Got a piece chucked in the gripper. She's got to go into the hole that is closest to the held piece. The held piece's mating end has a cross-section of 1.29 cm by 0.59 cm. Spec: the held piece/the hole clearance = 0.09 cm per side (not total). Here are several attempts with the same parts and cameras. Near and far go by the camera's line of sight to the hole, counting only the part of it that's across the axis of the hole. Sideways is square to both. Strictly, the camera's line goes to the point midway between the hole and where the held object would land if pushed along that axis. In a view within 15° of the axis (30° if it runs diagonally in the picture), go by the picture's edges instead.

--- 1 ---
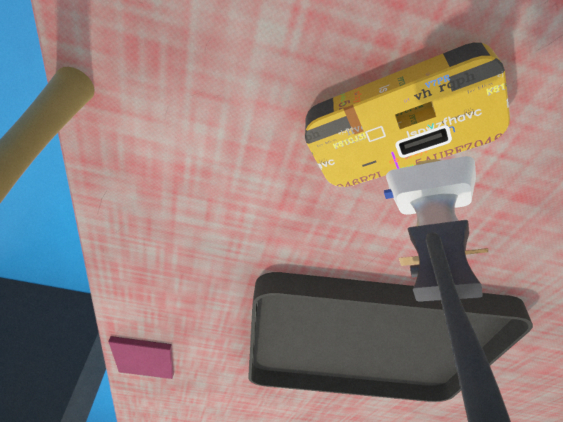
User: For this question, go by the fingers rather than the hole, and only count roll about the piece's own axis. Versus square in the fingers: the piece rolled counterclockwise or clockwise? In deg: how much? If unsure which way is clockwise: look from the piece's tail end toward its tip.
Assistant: 1° counterclockwise
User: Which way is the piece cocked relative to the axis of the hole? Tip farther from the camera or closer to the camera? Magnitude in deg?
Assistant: 3° closer
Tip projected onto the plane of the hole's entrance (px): (416, 123)

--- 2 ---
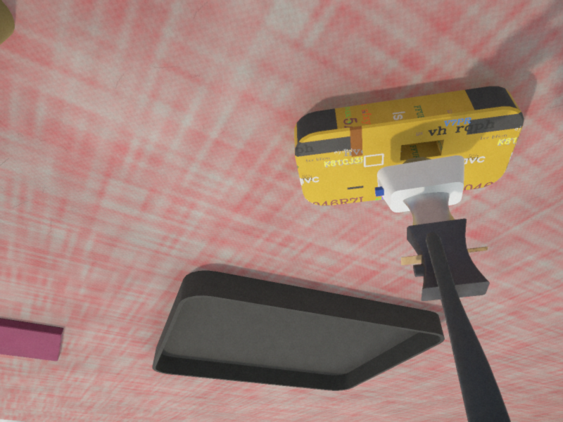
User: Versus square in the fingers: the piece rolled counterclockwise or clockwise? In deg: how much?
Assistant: 9° clockwise
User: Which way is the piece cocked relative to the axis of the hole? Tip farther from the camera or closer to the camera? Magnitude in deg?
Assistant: 0°
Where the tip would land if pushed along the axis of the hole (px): (413, 154)
